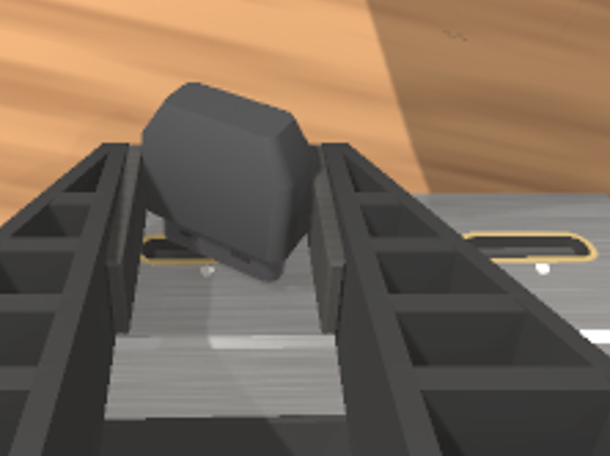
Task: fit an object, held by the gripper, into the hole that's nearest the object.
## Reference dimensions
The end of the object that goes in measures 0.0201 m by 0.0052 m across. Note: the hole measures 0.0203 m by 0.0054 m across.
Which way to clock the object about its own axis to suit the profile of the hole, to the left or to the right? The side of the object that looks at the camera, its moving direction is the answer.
right
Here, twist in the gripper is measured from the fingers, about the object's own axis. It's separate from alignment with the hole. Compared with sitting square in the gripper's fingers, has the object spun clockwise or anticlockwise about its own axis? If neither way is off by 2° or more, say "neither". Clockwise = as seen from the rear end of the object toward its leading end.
clockwise
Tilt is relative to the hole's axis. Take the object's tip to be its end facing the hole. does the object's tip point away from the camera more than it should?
yes
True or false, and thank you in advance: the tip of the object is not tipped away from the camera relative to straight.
False
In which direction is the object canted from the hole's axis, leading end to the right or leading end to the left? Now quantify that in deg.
0°
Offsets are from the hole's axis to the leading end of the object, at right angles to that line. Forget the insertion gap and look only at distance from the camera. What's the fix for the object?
Move it away from the camera.
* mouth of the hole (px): (205, 248)
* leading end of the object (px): (222, 251)
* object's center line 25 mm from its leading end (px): (228, 110)
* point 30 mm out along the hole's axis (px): (210, 77)
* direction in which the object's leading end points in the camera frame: [-0.04, 0.85, 0.52]
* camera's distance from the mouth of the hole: 11.6 cm
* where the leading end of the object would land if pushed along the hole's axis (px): (221, 267)
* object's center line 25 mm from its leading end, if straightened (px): (228, 104)
